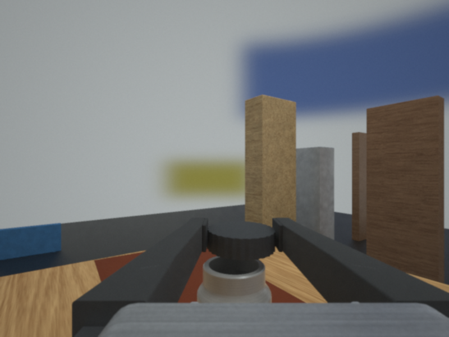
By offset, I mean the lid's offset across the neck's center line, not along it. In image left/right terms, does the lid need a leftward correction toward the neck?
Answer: Yes

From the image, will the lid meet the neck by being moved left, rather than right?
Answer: Yes

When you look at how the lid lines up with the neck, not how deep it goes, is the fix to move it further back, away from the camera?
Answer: No

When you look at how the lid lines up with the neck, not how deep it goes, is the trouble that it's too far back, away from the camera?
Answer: Yes

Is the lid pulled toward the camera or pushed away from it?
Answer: pushed
